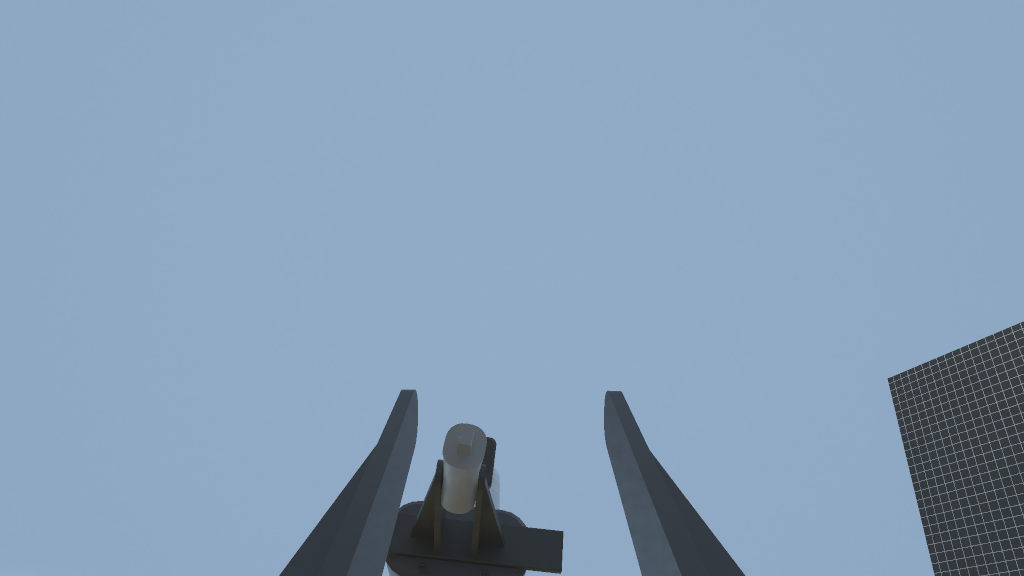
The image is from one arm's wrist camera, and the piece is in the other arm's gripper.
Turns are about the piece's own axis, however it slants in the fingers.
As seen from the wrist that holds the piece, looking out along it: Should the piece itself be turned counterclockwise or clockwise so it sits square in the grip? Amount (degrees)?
clockwise, 5.4 degrees
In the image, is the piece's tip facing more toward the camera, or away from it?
toward
